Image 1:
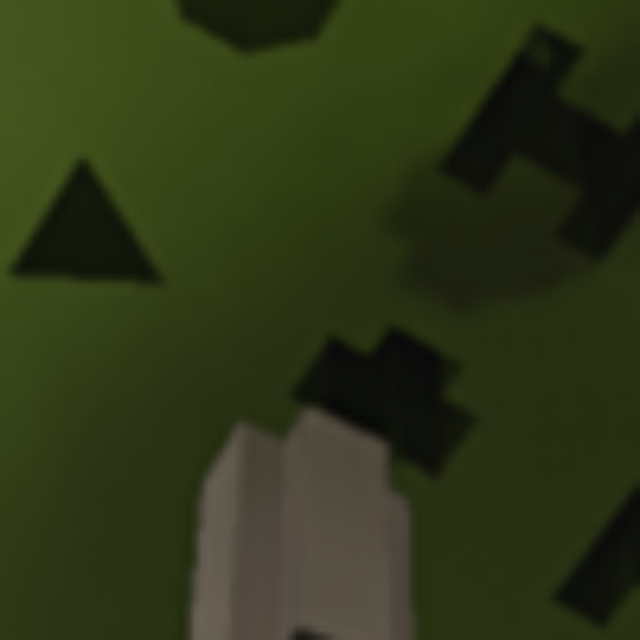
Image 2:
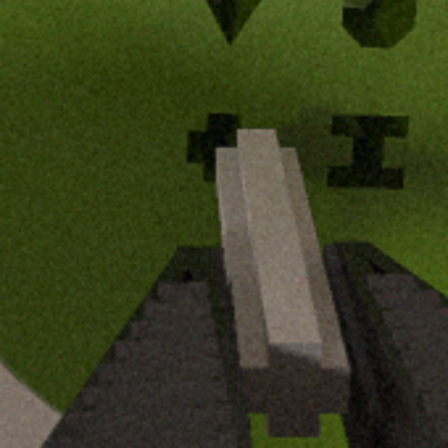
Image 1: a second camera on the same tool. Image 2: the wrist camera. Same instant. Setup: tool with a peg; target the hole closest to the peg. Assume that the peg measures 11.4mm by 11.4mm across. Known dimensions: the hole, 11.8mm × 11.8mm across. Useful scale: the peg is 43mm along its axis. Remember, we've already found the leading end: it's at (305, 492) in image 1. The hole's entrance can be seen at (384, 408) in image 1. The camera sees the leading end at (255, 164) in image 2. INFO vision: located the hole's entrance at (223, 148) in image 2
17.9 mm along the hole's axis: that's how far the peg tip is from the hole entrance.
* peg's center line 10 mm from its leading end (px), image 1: (302, 605)
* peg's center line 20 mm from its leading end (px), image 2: (270, 251)
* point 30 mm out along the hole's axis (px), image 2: (251, 258)
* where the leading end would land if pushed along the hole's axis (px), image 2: (238, 108)
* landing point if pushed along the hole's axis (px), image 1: (312, 337)
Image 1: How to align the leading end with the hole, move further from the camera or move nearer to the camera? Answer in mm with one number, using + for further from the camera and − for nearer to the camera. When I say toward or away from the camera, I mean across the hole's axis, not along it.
+5.1
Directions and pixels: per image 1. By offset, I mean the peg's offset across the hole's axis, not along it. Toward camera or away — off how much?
5.1 mm toward the camera.
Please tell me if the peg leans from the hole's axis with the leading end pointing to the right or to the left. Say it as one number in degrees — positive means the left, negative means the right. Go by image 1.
+1
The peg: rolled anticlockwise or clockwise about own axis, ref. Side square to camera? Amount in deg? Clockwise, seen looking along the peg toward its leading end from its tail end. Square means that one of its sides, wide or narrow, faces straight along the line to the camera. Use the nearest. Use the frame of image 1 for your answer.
25° clockwise
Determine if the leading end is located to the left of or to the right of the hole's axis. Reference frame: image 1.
left
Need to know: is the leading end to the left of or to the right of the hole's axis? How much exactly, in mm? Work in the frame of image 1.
5.0 mm left
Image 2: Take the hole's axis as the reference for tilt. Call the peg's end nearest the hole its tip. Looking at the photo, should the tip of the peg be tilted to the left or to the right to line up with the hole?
To the left.
